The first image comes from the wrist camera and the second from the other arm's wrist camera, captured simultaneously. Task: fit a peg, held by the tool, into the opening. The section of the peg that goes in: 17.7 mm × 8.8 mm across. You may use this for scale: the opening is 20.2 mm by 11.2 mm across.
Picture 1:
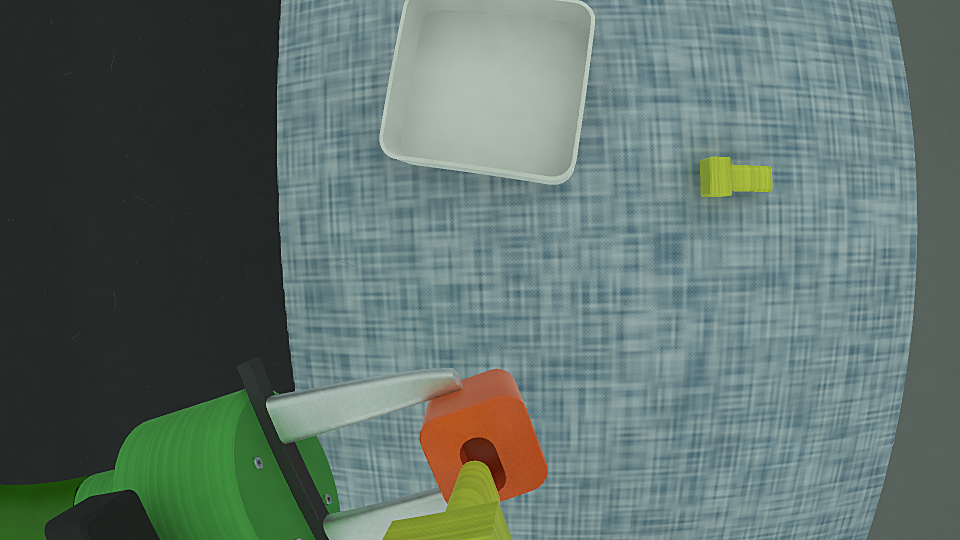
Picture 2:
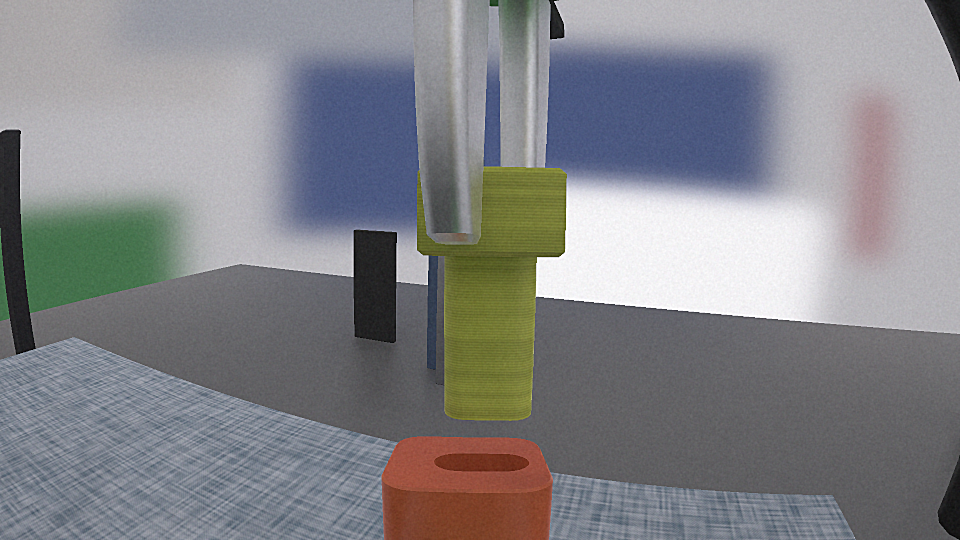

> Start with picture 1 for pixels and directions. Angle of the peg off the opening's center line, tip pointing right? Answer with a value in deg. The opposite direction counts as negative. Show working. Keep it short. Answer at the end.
Tip at (480,487)
20 mm back along its center line: (470,524)
If it were straight, that would be at (482,521)
The difference has a component of 12.4 px left
At about 4.03 px/mm, that's 12.4 / 4.03 = 3.1 mm
Its back end leans asin(3.1 / 20) = 9° that way, so its tip points right
Final answer: +9
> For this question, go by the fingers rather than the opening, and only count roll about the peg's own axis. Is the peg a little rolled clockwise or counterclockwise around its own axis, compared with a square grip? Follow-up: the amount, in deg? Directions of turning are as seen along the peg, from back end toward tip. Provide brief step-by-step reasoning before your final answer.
Across its tip, its midline runs from (465,490) to (494,484)
Square in the fingers, that would run from (465,486) to (495,488)
So it's rolled about 20° counterclockwise
Final answer: counterclockwise, 20 degrees
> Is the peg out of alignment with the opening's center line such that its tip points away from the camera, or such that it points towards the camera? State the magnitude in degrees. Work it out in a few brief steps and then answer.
Tip at (480,487)
20 mm back along its center line: (470,524)
If it were straight, that would be at (482,521)
The difference has a component of 2.4 px away from the camera
At about 3.34 px/mm, that's 2.4 / 3.34 = 0.7 mm
Its back end leans asin(0.7 / 20) = 2° that way, so its tip points towards the camera
Final answer: towards, 2 degrees
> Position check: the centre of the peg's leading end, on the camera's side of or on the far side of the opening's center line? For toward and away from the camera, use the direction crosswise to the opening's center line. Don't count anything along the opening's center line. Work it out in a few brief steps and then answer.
Picture 1: tip at (480,487), opening at (483,466)
Picture 2: tip at (487,411), opening at (481,462)
Let g be the gap along the axis, d the offset away from picture 1's camera, and s the offset to the right in picture 1
s ≈ -1.3 mm
In picture 1 it looks 6.0 mm out along the axis: 0.4 g + 0.92 d + 0.01 s = 6.0
In picture 2 it looks 10.4 mm out along the axis: 0.94 g - 0.08 d + 0.33 s = 10.4
Solving: g = 11.6 mm, d = 1.5 mm
Final answer: far side
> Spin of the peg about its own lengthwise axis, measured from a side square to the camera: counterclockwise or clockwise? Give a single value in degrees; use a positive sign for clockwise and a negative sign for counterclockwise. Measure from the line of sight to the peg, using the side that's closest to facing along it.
-31
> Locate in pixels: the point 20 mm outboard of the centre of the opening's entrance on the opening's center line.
(485,495)
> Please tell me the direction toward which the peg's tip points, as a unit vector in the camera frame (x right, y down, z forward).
[0.12, -0.07, 0.99]
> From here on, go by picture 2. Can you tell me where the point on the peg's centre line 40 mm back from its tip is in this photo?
(491,213)
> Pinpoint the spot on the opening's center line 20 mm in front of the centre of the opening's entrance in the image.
(483,370)
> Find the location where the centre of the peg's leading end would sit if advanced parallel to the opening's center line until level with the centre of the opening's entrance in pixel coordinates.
(486,464)
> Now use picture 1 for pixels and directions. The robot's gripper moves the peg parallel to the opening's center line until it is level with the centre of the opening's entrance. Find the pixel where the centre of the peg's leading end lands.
(479,471)
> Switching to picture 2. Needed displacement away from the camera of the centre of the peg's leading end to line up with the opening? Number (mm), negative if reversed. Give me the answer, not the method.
+1.7
